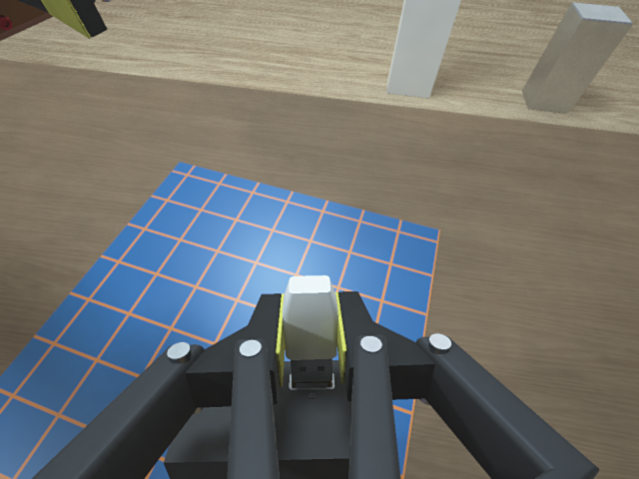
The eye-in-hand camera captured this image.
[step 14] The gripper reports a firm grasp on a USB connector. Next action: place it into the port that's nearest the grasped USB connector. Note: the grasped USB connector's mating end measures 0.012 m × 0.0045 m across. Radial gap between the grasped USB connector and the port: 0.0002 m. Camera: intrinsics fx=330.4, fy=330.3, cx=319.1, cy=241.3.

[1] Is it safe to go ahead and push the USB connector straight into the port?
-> Yes. It's lined up and straight, so slide it straight in.

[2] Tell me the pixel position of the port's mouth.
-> (311, 380)

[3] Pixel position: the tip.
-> (311, 375)

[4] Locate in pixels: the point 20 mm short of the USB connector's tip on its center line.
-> (310, 325)

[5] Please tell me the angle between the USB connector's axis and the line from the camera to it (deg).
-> 39

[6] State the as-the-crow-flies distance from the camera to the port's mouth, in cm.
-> 10.9 cm

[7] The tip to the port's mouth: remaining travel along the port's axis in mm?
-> 2.5 mm

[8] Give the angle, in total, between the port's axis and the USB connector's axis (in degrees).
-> 2
